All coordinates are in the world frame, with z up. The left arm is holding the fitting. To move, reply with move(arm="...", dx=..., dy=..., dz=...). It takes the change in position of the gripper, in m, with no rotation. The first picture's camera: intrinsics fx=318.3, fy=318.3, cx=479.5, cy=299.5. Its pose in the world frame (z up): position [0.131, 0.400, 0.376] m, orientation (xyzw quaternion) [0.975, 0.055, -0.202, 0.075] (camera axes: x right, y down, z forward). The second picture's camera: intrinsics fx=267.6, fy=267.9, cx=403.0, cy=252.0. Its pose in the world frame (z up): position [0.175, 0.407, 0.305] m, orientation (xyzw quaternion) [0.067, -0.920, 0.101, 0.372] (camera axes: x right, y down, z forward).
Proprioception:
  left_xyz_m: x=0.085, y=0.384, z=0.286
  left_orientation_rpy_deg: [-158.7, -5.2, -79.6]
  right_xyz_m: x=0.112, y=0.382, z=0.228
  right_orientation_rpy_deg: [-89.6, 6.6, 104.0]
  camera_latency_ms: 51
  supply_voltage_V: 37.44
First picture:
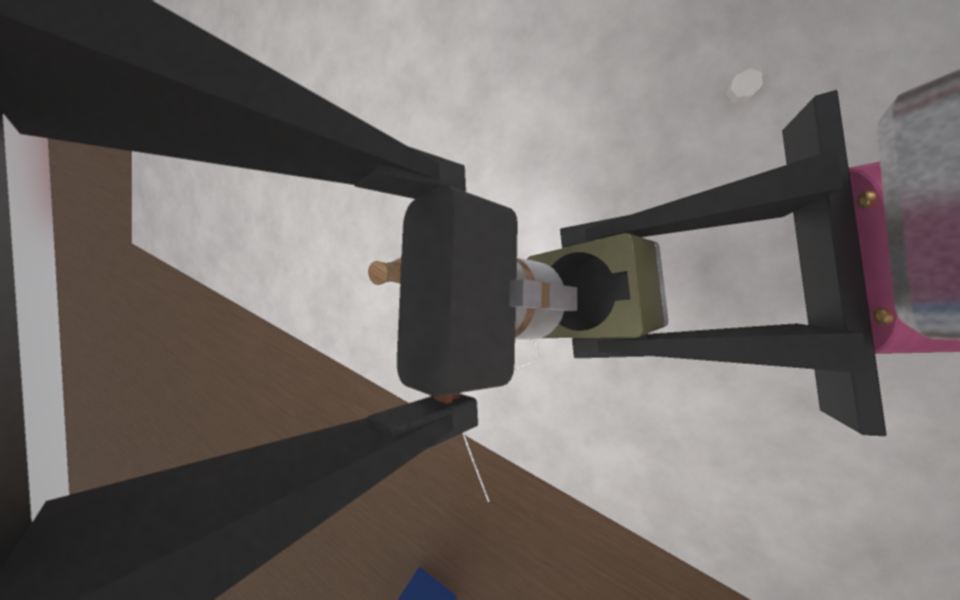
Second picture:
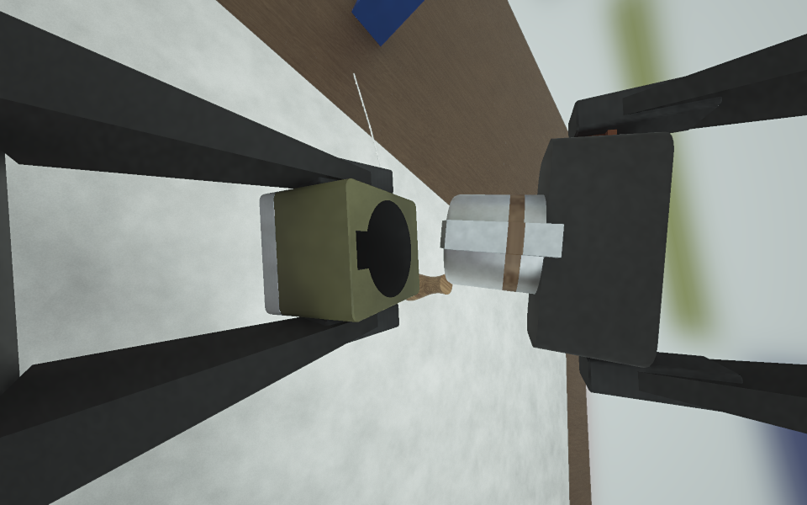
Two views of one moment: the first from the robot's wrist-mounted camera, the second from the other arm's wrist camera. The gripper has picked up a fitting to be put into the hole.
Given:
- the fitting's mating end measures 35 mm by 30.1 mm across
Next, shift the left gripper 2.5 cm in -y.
move(arm="left", dx=0.000, dy=-0.025, dz=0.000)
